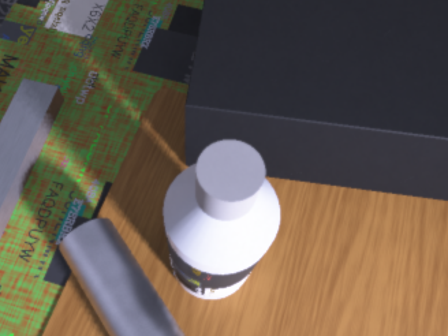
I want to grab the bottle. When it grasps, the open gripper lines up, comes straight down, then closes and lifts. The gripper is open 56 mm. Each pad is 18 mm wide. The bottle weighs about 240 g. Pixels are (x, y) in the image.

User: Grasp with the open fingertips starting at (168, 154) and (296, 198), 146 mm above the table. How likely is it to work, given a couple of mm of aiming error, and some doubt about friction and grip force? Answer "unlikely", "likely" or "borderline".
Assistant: likely
